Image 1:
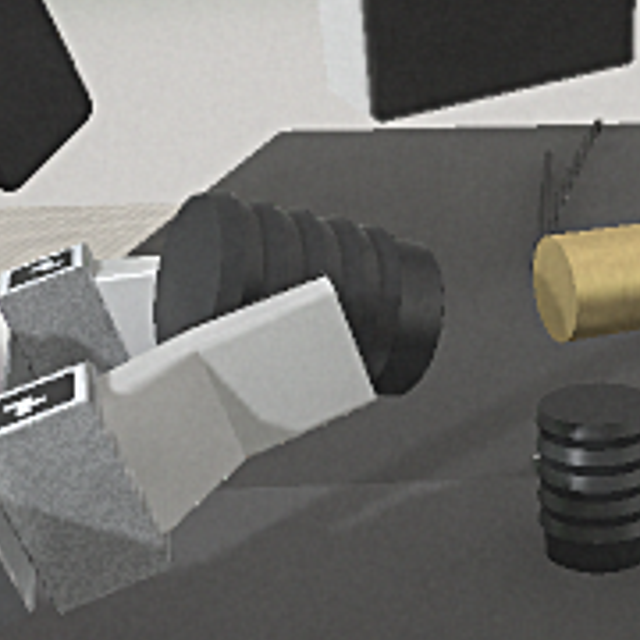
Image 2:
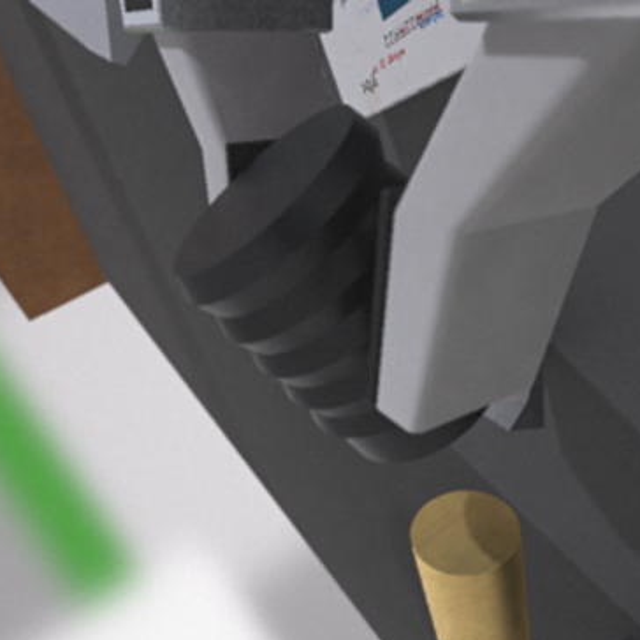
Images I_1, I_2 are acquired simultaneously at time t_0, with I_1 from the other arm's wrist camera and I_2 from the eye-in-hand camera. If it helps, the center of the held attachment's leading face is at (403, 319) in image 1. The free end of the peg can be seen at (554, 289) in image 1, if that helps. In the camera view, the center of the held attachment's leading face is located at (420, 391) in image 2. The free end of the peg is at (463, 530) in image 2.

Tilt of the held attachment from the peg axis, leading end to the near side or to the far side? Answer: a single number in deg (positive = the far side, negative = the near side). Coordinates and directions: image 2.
6
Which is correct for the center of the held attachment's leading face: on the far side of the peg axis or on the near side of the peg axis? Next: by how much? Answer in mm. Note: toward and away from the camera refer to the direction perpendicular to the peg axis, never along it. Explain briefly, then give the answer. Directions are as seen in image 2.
Image 2: leading end at (420, 391), peg at (463, 530)
Image 1: leading end at (403, 319), peg at (554, 289)
Let g be the gap along the axis, d the offset away from image 2's camera, and s the offset to the right in image 2
s ≈ -2.8 mm
In image 2 it looks 22.5 mm out along the axis: 0.63 g + 0.78 d + 0.02 s = 22.5
In image 1 it looks 27.3 mm out along the axis: 0.92 g - 0.23 d + 0.31 s = 27.3
Solving: g = 31.5 mm, d = 3.5 mm
Final answer: far side, 3.5 mm
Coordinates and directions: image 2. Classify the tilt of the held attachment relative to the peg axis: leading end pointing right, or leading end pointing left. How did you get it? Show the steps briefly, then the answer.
Leading end at (420, 391)
30 mm back along its center line: (307, 253)
If it were straight, that would be at (383, 208)
The difference has a component of 81.9 px left
At about 7.71 px/mm, that's 81.9 / 7.71 = 10.6 mm
Its back end leans asin(10.6 / 30) = 21° that way, so its leading end points right
Final answer: right
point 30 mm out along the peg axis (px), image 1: (403, 312)
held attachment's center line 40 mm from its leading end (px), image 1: (187, 281)
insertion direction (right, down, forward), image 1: [0.91, -0.18, 0.37]
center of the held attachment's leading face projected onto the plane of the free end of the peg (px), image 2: (446, 518)
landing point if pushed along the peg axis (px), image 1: (564, 295)
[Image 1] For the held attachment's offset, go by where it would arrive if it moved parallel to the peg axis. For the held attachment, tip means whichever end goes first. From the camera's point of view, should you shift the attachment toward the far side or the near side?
The far side
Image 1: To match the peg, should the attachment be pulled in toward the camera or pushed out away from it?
Pushed out
